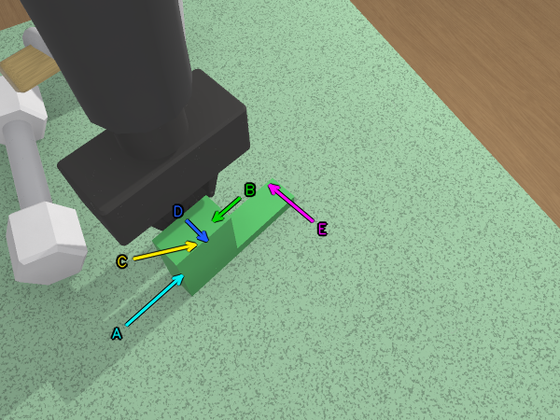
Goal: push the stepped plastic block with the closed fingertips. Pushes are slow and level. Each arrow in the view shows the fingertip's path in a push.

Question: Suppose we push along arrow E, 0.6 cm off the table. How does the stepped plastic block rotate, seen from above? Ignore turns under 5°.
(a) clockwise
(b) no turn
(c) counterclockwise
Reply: c
